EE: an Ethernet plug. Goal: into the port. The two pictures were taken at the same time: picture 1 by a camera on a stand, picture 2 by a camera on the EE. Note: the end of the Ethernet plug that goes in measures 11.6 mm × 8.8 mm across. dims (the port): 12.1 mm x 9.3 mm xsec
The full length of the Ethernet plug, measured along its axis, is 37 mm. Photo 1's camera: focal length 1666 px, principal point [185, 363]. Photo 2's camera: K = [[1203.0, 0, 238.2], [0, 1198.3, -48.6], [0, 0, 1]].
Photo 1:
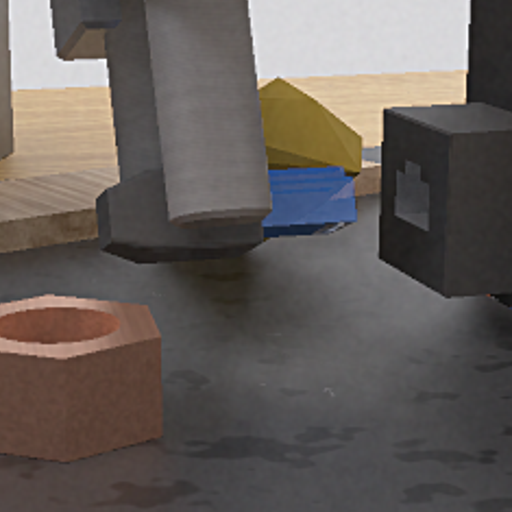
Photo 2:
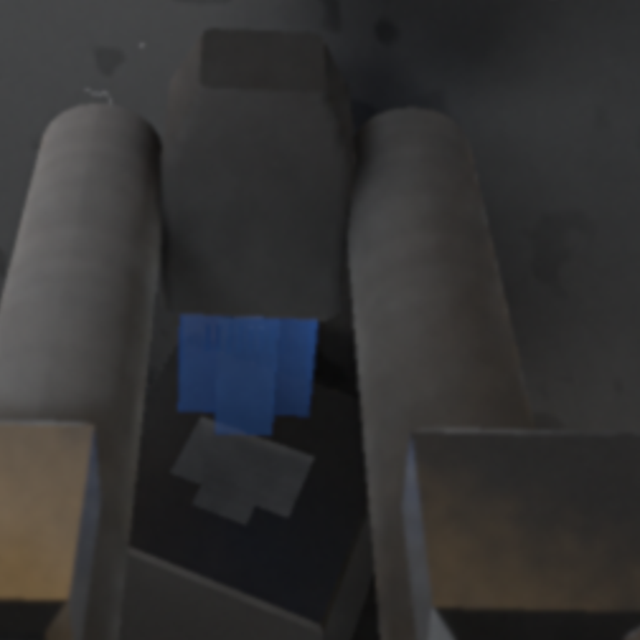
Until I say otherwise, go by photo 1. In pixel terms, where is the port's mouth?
[412, 200]
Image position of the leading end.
[343, 205]
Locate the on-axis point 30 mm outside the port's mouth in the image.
[225, 213]
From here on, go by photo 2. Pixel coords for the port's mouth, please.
[242, 464]
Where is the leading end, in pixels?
[243, 384]
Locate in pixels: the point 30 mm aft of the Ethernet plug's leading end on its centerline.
[258, 130]
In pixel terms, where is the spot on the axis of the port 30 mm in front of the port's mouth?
[244, 232]
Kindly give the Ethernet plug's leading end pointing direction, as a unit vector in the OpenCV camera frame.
[-0.04, 0.86, 0.51]
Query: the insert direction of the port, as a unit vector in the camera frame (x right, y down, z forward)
[0.00, 0.87, 0.50]
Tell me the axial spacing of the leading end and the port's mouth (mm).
11.2 mm
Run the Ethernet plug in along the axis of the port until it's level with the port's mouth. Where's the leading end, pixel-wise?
[243, 464]
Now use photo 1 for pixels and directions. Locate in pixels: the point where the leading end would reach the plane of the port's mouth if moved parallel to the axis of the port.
[411, 200]
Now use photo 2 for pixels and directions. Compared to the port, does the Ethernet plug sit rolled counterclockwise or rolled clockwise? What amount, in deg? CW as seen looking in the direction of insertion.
counterclockwise, 22°
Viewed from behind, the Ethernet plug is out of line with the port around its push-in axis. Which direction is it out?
Counterclockwise
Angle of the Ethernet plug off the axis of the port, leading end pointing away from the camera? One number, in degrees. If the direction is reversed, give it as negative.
1
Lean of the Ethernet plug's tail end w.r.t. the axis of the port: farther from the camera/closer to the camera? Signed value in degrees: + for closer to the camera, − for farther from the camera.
1
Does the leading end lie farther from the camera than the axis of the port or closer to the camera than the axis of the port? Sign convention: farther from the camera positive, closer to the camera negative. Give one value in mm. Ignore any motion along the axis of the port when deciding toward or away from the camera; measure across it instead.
0.0
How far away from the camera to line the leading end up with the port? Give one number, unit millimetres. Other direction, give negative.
0.0
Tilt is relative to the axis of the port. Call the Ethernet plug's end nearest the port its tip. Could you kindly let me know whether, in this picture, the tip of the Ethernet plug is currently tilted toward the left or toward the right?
The tip is tilted toward the left.
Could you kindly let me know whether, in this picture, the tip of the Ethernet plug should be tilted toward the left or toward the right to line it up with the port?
The tip should be tilted toward the right.
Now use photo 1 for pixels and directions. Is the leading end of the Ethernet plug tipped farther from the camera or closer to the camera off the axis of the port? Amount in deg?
closer, 2°
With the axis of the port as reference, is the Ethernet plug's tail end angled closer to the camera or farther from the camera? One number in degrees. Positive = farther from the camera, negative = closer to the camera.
2
